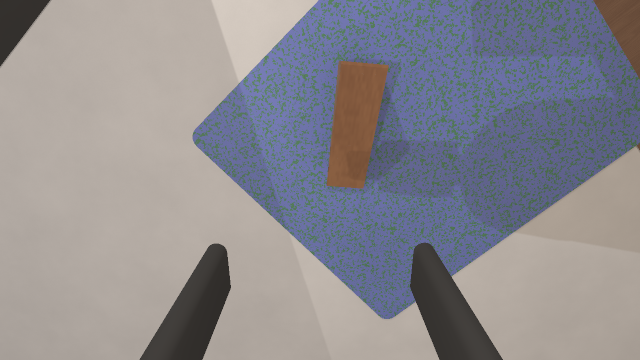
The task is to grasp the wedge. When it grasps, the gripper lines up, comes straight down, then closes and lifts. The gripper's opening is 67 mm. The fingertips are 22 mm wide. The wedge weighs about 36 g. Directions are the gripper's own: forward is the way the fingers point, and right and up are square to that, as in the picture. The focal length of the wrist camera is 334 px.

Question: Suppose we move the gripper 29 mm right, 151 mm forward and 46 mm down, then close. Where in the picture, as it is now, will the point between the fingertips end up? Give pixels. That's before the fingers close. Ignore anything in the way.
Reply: [354, 211]

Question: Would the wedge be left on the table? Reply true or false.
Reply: true
